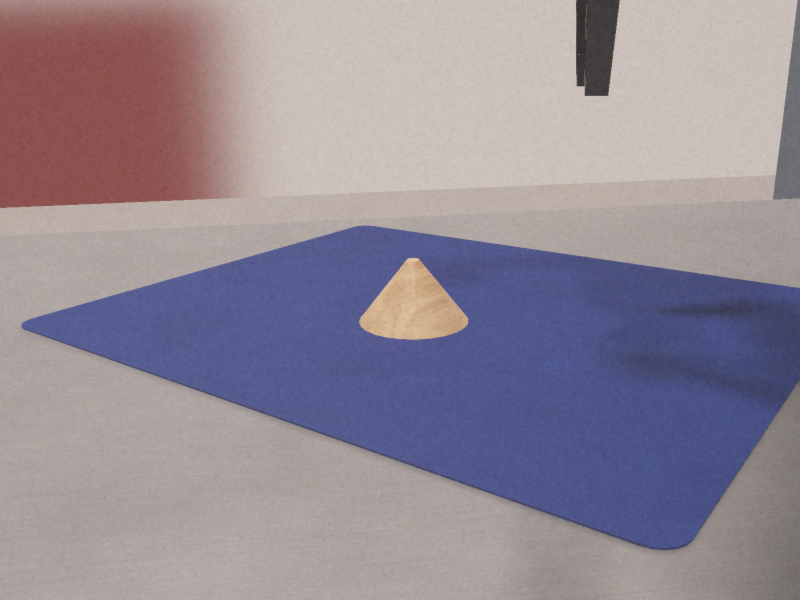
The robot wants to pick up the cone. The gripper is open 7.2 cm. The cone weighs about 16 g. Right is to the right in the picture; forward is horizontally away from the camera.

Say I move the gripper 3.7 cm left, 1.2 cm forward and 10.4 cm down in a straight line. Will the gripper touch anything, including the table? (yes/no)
no
